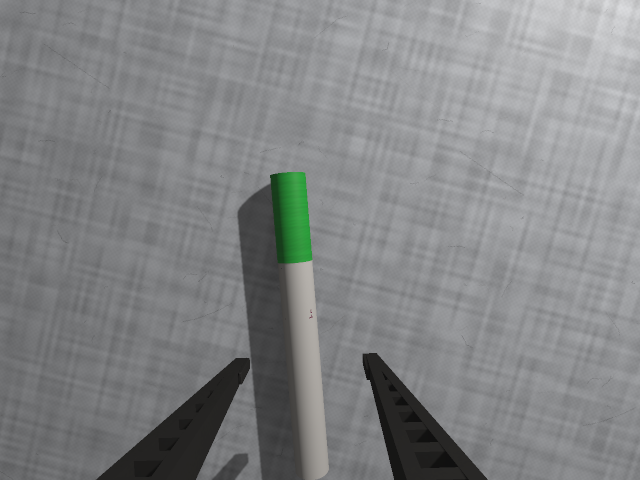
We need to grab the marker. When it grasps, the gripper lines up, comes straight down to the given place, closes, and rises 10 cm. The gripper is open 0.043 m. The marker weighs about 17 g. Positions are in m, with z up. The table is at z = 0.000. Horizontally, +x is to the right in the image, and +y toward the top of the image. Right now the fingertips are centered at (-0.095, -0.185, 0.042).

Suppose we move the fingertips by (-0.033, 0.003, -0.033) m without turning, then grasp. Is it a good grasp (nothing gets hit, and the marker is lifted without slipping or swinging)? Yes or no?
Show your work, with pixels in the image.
Open fingertips: (193, 330) and (285, 327)
Their height above the table: 0.008 m
Way in: a finger hits the marker at (295, 326).
Answer: No

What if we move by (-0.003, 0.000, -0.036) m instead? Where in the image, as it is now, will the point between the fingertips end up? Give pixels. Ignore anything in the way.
(303, 333)

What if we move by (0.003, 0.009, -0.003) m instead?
(315, 334)

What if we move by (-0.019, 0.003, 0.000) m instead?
(255, 352)

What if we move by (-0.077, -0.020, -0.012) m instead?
(124, 395)
